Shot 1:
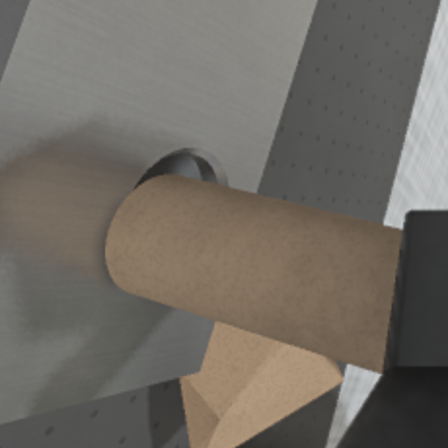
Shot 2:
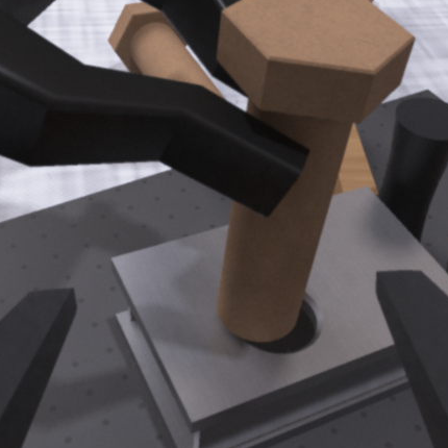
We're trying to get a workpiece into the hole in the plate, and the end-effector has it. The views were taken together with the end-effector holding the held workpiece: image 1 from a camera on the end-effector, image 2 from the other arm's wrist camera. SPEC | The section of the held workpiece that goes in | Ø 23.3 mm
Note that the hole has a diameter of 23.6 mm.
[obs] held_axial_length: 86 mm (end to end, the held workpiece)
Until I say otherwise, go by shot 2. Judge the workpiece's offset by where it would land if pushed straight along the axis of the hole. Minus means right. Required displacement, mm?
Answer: -6 mm

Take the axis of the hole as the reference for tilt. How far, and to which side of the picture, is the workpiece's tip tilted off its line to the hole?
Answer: 2° to the left

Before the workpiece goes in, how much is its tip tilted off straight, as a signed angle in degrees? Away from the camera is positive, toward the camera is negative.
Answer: -2°

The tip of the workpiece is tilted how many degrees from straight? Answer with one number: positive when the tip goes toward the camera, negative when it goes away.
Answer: +2°

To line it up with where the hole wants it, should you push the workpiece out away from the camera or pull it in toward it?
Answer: Pull in

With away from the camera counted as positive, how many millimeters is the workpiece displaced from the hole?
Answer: 1 mm
